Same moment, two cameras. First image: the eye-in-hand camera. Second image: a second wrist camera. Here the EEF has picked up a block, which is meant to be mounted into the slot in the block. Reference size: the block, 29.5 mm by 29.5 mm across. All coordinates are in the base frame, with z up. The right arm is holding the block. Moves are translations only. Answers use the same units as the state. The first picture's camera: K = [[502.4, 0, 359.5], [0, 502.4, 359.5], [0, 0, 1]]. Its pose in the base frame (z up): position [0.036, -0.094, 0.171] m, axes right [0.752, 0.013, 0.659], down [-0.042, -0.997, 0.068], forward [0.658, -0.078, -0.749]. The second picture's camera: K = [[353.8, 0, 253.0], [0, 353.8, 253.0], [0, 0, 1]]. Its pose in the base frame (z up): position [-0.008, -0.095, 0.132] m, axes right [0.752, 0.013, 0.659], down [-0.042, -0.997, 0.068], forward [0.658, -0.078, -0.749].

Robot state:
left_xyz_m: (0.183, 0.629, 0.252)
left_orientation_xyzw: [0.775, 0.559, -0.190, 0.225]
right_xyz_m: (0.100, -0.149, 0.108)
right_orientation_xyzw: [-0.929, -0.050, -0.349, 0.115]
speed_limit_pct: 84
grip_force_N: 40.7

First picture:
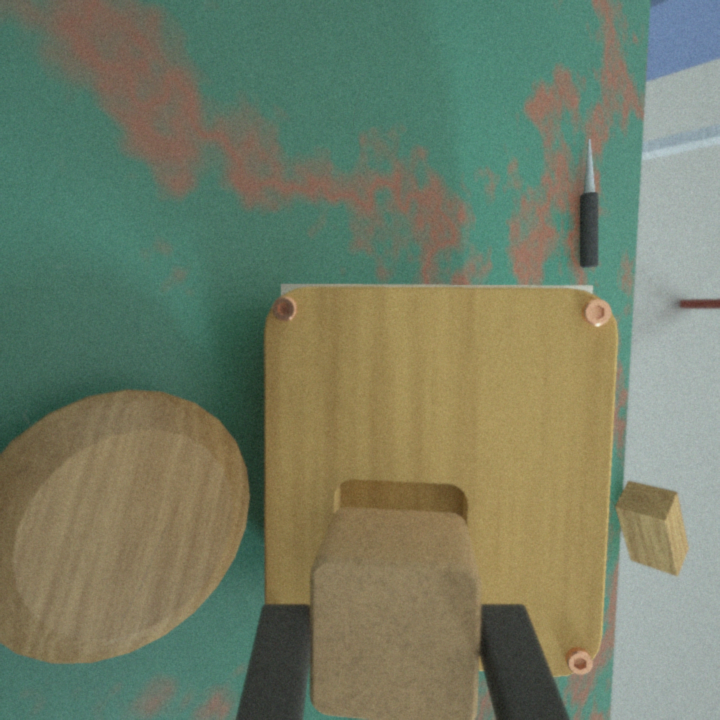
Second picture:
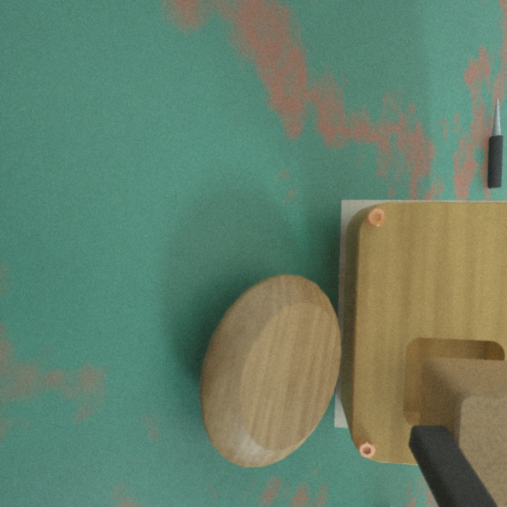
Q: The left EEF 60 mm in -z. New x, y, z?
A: (0.183, 0.629, 0.192)
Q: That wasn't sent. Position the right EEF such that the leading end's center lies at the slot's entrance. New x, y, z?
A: (0.108, -0.148, 0.101)
